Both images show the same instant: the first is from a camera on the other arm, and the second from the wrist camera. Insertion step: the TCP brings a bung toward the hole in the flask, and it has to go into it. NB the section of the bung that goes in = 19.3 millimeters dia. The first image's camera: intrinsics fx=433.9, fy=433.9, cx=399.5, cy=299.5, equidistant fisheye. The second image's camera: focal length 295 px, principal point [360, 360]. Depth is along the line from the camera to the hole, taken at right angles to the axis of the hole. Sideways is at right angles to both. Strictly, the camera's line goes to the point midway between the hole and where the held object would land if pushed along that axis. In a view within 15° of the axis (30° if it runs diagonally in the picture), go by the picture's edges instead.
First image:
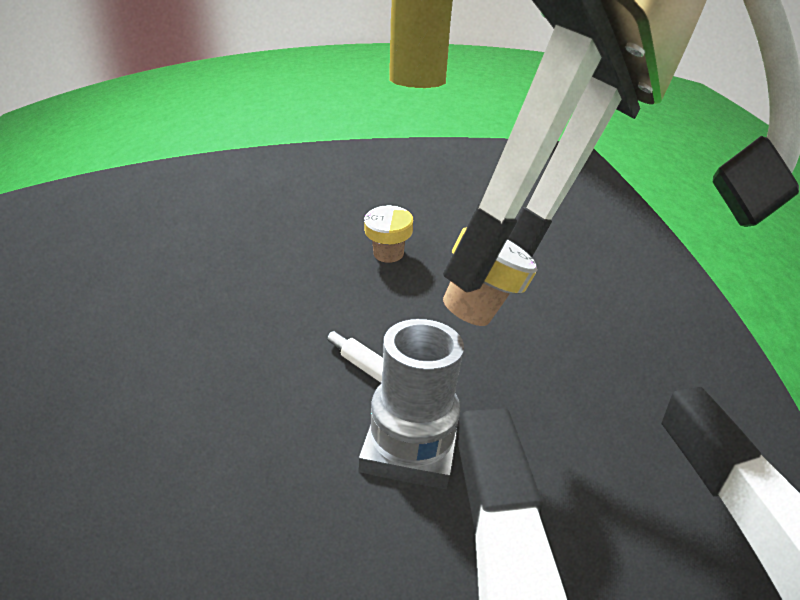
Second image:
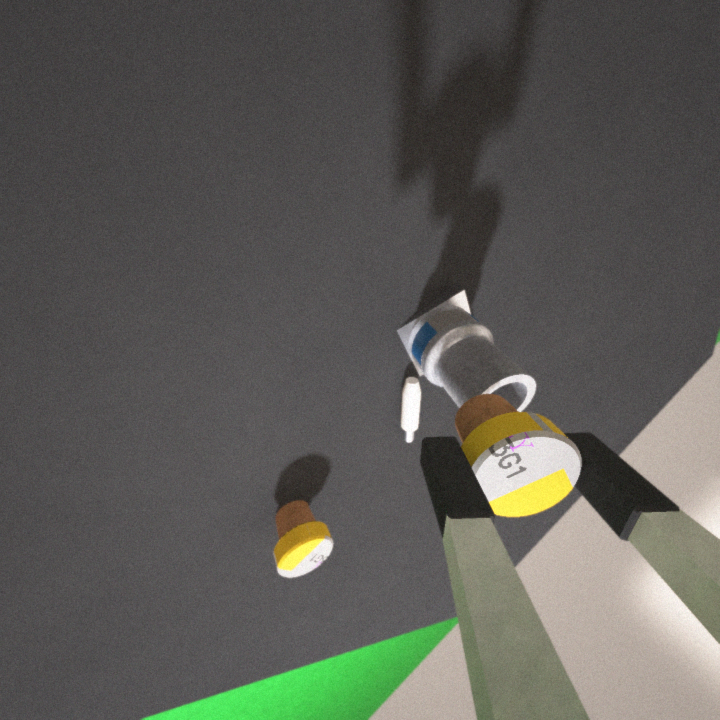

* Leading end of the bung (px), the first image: [466, 309]
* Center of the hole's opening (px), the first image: [424, 342]
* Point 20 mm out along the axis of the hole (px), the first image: [430, 289]
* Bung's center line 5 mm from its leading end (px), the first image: [473, 297]
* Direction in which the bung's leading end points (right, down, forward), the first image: [-0.39, 0.81, 0.44]
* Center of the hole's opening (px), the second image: [502, 403]
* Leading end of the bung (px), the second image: [483, 418]
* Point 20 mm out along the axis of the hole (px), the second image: [545, 448]
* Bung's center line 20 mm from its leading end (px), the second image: [515, 464]
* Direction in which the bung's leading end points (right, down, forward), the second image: [-0.03, -0.41, 0.91]
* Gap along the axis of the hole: 8.0 mm
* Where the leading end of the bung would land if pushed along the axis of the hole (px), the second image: [468, 400]
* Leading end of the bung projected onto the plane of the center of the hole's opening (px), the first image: [463, 329]
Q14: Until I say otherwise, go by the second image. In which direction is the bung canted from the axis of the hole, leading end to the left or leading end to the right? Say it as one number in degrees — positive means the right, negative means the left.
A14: 2
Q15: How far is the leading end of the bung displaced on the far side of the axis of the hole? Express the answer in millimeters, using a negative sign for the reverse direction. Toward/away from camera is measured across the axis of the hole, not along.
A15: -14.4
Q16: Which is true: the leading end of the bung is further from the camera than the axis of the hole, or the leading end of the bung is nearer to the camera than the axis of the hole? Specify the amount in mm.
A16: Nearer, 14.4 mm
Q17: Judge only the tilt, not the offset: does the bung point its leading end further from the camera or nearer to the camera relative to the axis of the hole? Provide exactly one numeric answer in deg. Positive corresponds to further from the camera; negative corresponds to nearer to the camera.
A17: 19
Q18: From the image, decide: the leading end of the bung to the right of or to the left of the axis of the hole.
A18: Left
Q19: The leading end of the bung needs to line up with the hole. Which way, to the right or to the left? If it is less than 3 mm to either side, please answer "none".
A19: Right
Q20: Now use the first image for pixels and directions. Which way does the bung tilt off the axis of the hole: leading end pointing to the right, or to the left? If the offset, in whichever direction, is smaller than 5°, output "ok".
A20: Left
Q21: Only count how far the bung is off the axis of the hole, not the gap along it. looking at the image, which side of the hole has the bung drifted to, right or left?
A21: right
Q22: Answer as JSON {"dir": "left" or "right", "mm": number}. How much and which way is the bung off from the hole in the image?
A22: {"dir": "right", "mm": 12.4}
